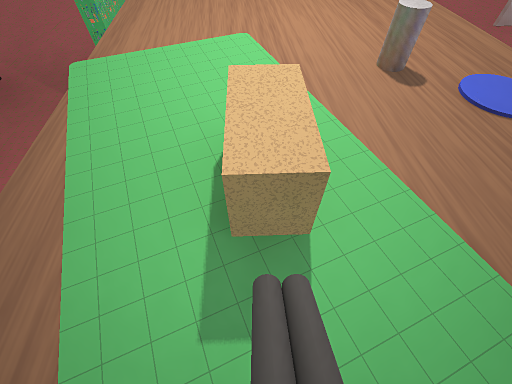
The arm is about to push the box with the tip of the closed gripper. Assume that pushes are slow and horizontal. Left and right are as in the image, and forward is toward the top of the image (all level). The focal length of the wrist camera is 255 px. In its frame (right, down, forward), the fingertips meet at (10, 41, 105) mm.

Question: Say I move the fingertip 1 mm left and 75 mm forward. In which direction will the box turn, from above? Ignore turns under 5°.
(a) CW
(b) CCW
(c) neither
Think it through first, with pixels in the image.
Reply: The push goes from (280, 290) to (271, 161).
In the image, it goes mostly up.
The center of mass is at (267, 145). Projected to the push's height, it's at (268, 119).
The push's line passes through the center of mass.
Pushing up, through the center of mass, slides it with almost no turn.
Answer: c

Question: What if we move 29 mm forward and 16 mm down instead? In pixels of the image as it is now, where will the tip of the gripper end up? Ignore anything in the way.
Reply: (275, 243)

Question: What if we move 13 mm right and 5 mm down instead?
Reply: (309, 294)
